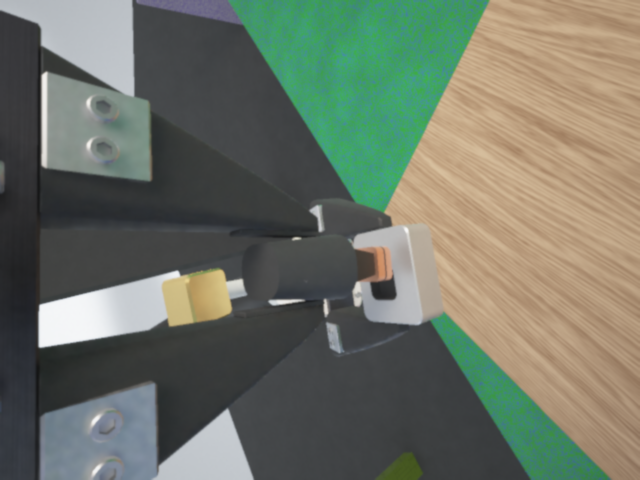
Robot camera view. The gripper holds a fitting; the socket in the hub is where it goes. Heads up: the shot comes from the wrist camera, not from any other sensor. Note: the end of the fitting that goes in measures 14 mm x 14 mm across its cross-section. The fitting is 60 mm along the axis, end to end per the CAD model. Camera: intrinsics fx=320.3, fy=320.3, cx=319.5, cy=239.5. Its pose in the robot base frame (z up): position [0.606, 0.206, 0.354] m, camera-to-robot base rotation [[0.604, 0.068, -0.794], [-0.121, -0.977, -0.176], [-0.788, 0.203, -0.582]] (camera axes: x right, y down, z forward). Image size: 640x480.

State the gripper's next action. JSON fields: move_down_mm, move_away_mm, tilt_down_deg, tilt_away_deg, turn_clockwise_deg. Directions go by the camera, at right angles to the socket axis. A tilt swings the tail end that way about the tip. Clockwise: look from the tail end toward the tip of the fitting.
{"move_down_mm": 8.9, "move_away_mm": 9.8, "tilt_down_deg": 3, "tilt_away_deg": 8, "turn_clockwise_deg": -2}

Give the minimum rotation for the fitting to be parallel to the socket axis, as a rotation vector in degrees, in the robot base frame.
[6, -6, 1]

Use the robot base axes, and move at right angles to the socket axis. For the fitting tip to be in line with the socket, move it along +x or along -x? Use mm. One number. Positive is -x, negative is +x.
7

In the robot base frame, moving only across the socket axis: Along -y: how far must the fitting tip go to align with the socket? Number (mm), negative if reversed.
11

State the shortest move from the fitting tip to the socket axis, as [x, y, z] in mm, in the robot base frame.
[-6.7, -11.3, 1.4]
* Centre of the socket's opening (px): (382, 283)
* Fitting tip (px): (378, 263)
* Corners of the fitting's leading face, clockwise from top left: (364, 249), (390, 246), (392, 278), (367, 279)
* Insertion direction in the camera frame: [0.80, -0.08, 0.60]
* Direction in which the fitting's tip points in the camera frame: [0.72, 0.01, 0.69]
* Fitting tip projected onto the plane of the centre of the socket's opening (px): (393, 261)
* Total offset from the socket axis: 13 mm
